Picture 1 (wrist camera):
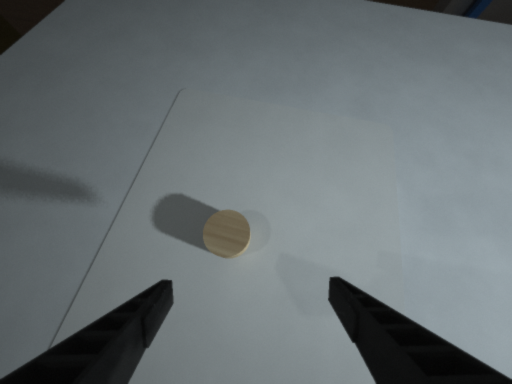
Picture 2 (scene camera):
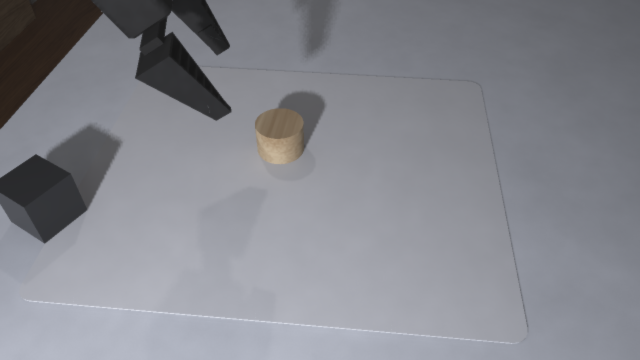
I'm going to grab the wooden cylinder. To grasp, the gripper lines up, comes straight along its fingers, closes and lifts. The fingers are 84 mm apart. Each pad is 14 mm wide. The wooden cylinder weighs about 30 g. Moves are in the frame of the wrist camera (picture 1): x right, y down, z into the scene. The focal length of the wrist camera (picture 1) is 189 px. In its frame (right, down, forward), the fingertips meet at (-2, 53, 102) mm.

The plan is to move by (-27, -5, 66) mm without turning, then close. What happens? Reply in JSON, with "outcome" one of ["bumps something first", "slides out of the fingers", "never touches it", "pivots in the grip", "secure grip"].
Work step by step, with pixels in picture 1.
Open fingertips: (175, 246) and (269, 244)
Their height above the table: 38 mm
Way in: clear.
Between the pads: nothing. They close 4 mm short of it.
Answer: {"outcome": "never touches it"}

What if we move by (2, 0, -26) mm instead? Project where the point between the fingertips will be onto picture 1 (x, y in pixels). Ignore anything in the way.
(256, 323)

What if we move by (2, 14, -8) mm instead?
(254, 326)

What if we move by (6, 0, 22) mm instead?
(261, 272)

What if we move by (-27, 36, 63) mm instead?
(222, 294)

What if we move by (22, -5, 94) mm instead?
(275, 237)

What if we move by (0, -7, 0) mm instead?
(251, 275)

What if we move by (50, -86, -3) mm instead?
(345, 129)
